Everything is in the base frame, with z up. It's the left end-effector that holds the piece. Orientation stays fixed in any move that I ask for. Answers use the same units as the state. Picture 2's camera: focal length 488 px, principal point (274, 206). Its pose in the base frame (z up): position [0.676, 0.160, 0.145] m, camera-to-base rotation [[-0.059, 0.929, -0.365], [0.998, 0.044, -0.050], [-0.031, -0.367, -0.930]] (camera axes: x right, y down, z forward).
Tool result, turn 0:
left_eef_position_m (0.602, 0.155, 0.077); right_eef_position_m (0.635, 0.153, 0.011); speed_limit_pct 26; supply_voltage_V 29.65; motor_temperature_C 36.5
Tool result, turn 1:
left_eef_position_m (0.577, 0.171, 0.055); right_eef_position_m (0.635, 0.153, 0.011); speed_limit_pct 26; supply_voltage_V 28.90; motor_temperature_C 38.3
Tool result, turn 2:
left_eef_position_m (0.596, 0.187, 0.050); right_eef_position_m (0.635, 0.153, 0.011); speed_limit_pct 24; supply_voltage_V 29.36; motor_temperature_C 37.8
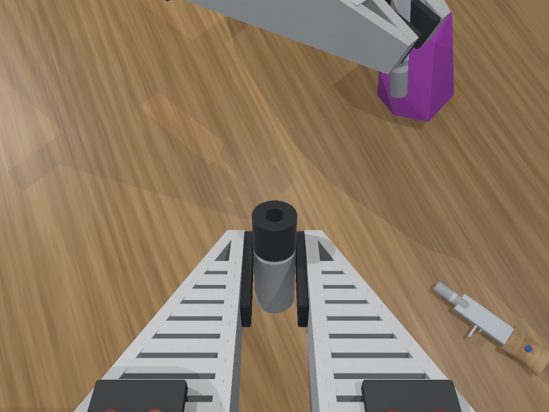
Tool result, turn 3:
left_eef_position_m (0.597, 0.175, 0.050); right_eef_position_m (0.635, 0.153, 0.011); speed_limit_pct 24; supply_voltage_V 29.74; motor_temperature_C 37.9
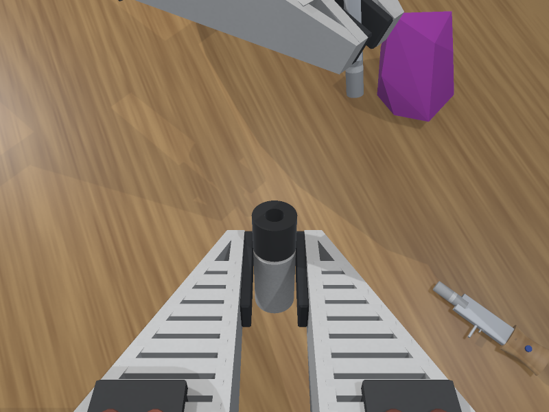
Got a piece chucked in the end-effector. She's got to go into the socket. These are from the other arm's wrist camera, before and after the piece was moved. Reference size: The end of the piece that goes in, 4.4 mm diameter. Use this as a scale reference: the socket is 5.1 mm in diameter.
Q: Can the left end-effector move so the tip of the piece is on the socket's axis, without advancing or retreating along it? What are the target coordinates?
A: (0.617, 0.156, 0.061)
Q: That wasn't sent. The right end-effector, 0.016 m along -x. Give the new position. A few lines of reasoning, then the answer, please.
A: Now at (0.635, 0.153, 0.011)
Move by (-0.016, 0.000, 0.000)
x: 0.635 - 0.016 = 0.619
y: 0.153 + 0.000 = 0.153
z: 0.011 + 0.000 = 0.011
Answer: (0.619, 0.153, 0.011)
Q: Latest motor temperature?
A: 37.9 C
